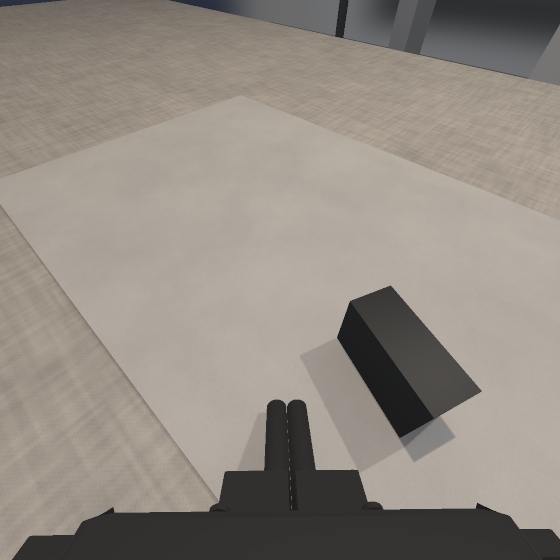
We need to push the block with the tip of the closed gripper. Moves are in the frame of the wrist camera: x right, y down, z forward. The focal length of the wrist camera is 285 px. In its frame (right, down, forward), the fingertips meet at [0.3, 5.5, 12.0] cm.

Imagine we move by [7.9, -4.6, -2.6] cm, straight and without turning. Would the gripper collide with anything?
Yes.

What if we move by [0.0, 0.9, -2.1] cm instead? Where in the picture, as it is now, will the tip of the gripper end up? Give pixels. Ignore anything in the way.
[288, 463]

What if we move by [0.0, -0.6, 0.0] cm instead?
[286, 396]

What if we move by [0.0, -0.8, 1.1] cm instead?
[286, 380]

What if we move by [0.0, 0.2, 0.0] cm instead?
[286, 415]

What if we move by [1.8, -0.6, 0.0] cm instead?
[329, 396]
